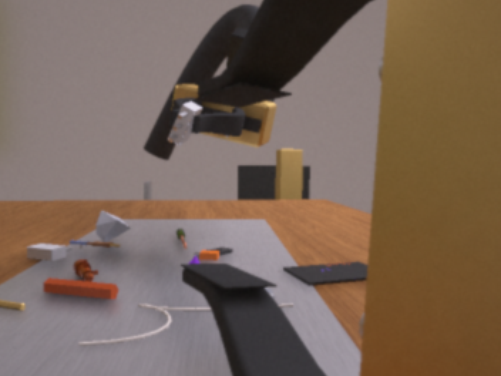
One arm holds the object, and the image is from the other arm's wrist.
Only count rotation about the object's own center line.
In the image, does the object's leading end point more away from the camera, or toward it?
Toward

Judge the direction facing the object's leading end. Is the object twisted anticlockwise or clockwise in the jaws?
Clockwise

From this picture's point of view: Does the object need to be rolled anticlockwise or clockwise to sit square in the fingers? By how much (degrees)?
17 degrees anticlockwise

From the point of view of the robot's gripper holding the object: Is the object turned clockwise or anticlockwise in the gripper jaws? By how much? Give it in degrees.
17 degrees anticlockwise

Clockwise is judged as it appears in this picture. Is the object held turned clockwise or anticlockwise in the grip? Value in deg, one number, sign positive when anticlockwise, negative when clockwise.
-17
